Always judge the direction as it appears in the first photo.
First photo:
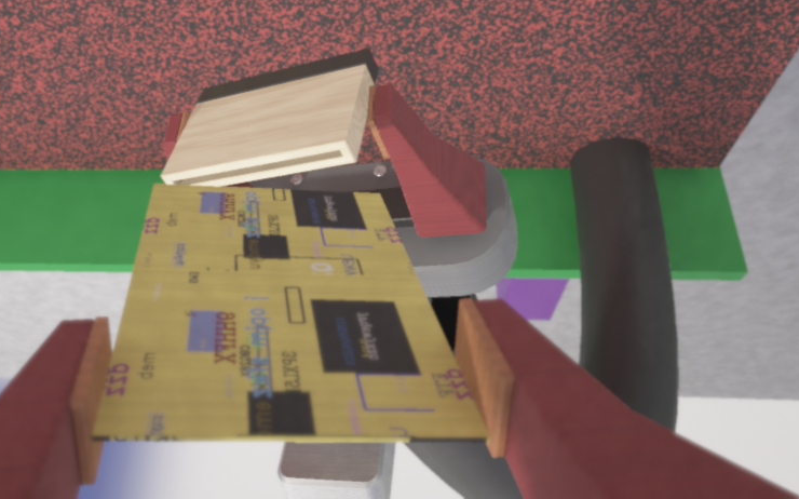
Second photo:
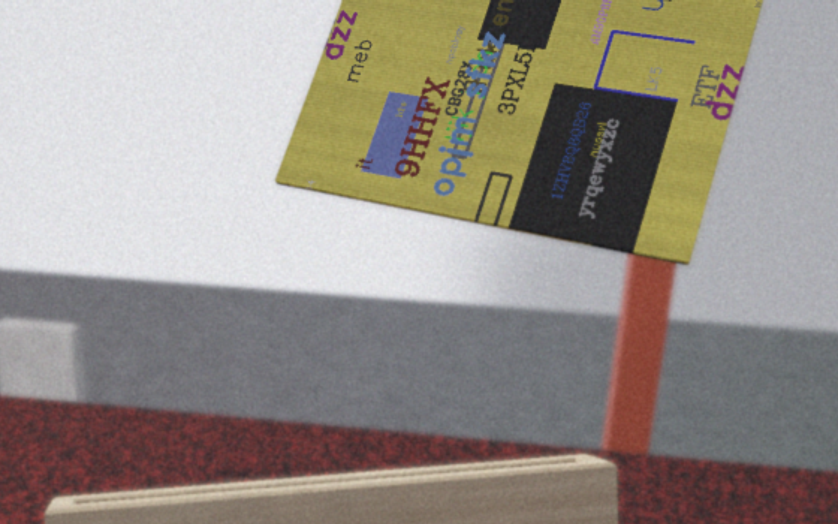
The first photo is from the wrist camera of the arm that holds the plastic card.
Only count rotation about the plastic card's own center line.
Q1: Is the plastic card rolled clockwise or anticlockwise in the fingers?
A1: clockwise
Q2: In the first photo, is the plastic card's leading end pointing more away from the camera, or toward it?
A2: away
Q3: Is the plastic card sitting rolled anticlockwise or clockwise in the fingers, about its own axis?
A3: clockwise
